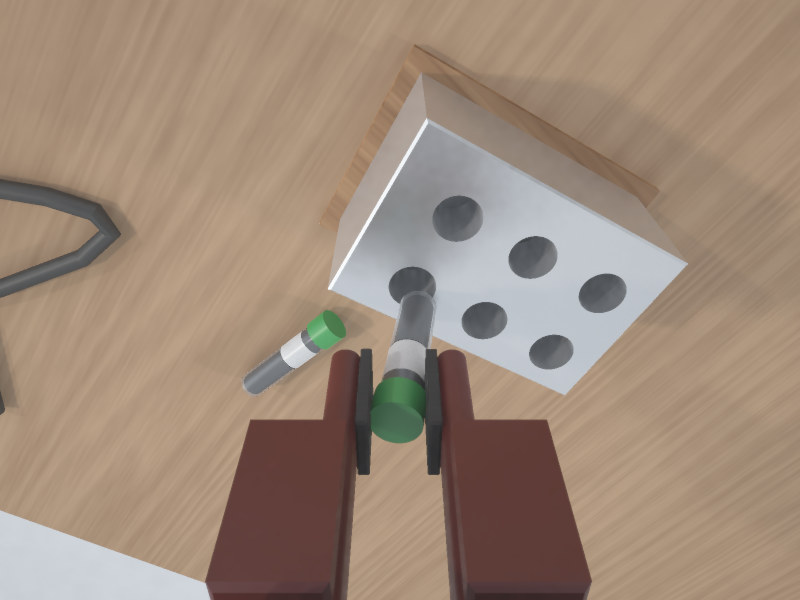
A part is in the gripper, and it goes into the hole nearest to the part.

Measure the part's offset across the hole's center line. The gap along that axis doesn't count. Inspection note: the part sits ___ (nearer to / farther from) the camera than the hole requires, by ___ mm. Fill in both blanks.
Farther from, 5 mm
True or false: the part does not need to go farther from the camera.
True
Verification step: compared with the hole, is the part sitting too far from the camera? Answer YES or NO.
YES
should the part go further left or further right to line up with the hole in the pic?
further left
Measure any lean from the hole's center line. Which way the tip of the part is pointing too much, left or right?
It points too much to the right.
